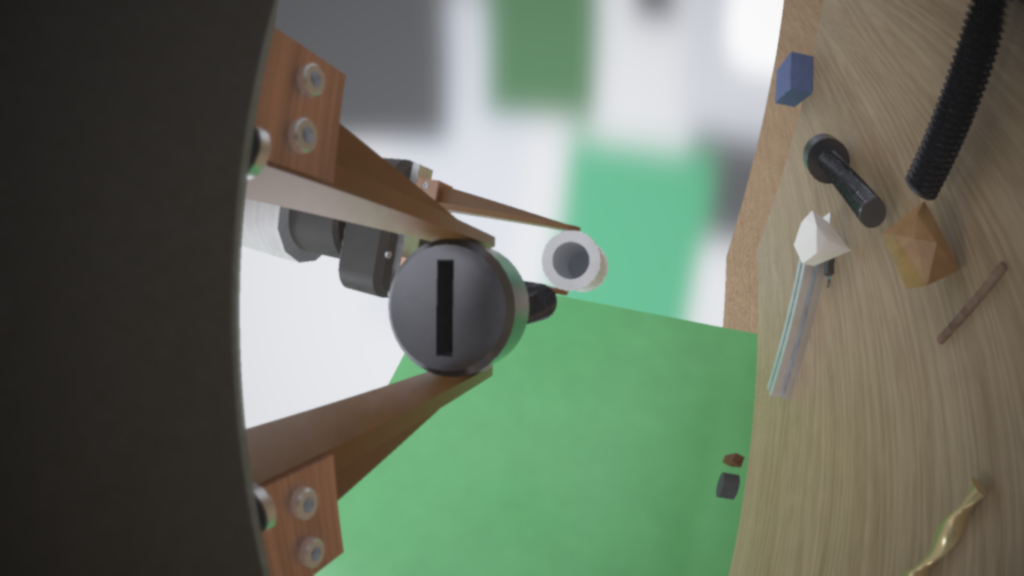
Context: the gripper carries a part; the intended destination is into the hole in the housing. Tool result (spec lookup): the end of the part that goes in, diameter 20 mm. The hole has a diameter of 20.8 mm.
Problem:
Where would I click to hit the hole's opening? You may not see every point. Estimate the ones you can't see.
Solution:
(570, 260)
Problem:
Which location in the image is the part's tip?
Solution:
(539, 301)
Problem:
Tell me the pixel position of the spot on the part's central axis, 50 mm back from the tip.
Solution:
(514, 303)
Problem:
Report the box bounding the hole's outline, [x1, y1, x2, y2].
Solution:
[552, 241, 589, 279]
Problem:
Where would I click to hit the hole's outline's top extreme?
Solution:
(570, 241)
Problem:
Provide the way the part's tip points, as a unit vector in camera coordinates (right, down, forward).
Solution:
[0.27, 0.01, 0.96]
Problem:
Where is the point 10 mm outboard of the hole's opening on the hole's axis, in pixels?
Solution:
(568, 259)
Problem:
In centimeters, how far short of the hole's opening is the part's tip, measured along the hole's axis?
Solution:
Can't tell exactly when looking along the axis: probably 0.7 to 3.2 cm. A look from the side would settle it.
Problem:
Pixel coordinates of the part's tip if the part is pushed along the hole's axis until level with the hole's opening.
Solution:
(543, 300)
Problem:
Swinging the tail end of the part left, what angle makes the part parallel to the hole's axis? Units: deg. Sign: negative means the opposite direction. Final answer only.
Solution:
-1
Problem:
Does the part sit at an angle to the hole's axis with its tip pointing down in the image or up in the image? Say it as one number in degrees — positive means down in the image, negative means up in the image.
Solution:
+1
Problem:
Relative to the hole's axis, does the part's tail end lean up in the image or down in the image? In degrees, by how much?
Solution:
Up, 1°
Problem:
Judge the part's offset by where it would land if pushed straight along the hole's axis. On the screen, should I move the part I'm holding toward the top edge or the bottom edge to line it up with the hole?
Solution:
top
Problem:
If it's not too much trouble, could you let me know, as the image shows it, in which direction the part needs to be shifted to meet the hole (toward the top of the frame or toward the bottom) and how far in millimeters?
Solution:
Toward the top of the frame, 22 mm
